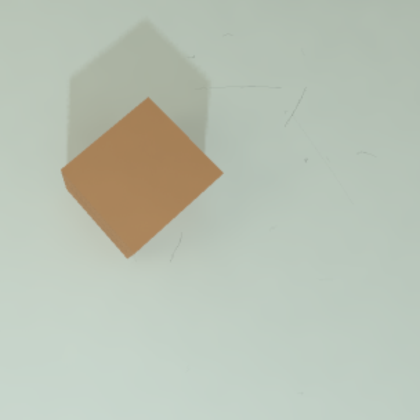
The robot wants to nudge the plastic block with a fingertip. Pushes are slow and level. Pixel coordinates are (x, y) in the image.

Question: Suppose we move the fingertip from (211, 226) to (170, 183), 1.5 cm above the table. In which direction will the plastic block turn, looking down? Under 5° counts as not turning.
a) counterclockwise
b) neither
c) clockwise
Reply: a
